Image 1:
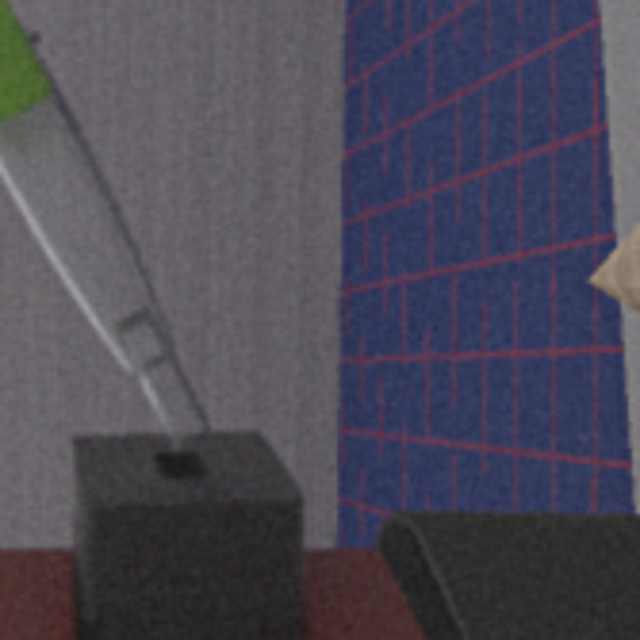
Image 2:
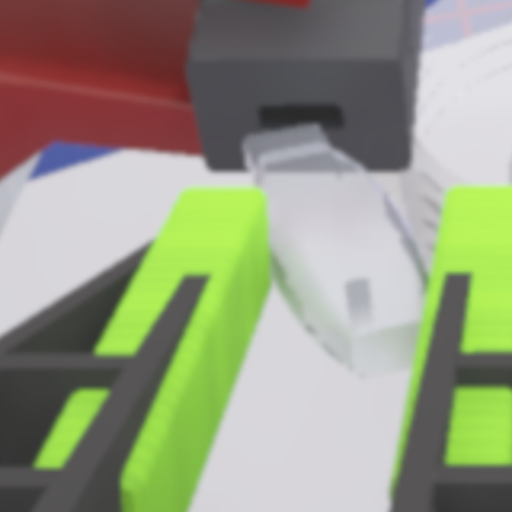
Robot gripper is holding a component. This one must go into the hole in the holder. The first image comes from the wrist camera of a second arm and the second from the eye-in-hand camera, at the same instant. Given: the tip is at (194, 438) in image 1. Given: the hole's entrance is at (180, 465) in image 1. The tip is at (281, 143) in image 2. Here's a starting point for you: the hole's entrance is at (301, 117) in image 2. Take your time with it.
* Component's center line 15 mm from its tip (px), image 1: (84, 233)
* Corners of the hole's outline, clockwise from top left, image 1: (151, 452), (196, 451), (210, 478), (162, 480)
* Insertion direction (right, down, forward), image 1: [0.01, 0.99, 0.14]
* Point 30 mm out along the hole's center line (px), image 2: (254, 435)
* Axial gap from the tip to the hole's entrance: 2.1 mm
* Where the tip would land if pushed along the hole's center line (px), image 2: (284, 124)
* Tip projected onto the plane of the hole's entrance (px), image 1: (194, 470)
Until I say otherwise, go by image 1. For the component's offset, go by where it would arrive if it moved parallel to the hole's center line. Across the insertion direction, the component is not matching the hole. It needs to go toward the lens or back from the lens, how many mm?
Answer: Back from the lens, 1.3 mm.
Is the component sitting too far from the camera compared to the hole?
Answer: No
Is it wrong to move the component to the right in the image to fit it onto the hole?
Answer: Yes
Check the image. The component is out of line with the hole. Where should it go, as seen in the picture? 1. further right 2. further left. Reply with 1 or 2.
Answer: 2
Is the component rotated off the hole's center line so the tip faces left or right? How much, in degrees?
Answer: 28° right
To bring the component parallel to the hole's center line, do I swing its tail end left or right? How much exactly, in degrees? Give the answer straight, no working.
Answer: 28° right
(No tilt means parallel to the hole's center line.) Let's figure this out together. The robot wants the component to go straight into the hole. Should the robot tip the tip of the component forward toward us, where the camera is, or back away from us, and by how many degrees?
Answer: Back away from us, 18 degrees.
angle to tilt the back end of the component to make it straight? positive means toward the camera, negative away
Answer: +18°
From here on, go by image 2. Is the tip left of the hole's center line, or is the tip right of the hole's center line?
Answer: Left
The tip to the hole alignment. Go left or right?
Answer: Right
